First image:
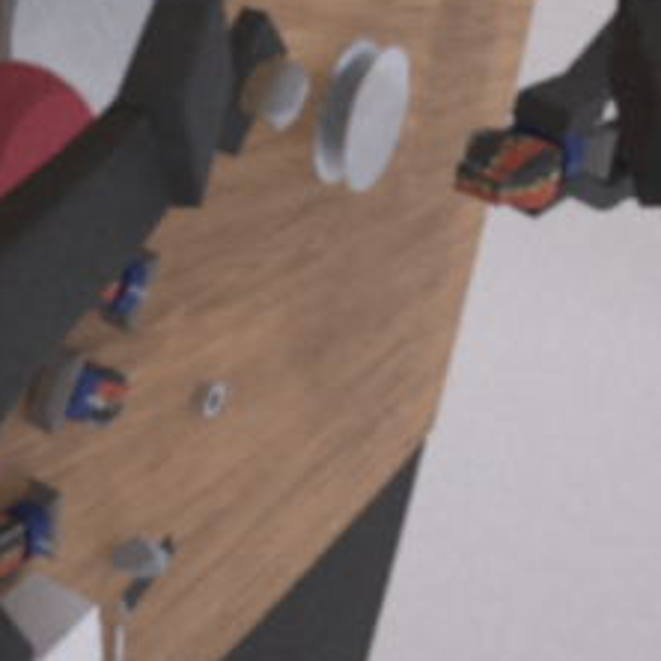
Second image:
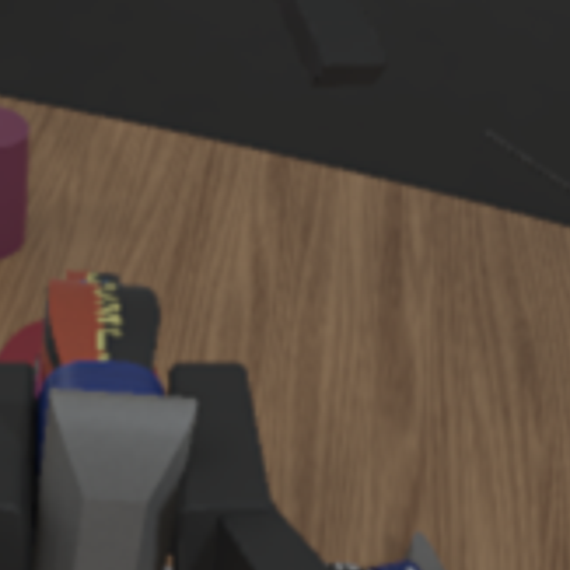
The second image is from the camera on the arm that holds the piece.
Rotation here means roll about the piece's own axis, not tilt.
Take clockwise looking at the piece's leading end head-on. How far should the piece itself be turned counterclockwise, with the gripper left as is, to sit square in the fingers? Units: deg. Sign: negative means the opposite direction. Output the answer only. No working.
-7
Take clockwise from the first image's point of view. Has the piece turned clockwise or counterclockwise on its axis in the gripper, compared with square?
counterclockwise
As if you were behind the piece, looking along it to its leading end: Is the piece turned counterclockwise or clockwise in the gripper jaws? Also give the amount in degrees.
clockwise, 7 degrees
